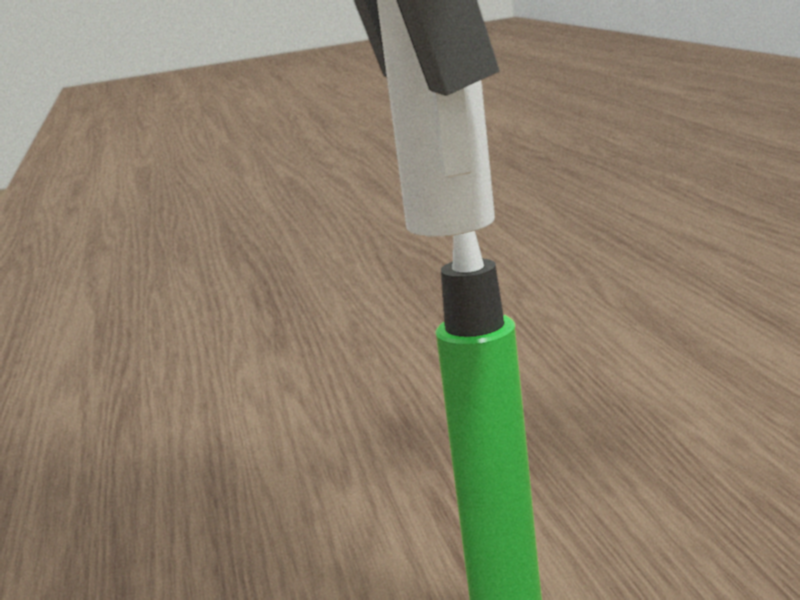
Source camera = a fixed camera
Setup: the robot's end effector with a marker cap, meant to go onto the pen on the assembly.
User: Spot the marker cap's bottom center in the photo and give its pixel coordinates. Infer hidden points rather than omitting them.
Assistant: (450, 223)
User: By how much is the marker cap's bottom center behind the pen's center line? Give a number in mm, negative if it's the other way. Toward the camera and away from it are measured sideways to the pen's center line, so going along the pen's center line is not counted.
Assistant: -16.4
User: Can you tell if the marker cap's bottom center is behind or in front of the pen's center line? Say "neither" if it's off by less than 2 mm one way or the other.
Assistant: In front
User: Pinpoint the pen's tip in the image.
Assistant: (463, 226)
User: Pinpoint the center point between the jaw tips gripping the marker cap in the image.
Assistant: (436, 73)
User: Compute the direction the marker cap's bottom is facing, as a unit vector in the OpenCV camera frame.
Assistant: [0.13, 0.93, 0.34]
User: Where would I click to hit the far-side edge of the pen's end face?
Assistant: (463, 223)
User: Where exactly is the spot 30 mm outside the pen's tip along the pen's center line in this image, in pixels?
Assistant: (447, 82)
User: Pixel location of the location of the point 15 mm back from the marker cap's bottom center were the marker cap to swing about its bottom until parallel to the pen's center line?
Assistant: (441, 147)
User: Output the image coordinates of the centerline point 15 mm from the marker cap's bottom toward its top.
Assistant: (441, 147)
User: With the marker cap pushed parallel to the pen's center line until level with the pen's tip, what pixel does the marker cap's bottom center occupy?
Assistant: (453, 250)
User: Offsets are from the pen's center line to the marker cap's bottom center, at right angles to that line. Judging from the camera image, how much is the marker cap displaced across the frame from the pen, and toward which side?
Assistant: 2.5 mm toward the left
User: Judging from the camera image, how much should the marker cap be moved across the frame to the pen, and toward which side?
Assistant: 2.5 mm toward the right
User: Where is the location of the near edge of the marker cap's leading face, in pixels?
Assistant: (451, 236)
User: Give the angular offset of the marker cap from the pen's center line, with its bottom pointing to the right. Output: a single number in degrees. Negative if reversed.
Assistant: 0
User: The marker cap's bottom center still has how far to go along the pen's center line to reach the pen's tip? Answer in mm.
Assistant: 5.6 mm
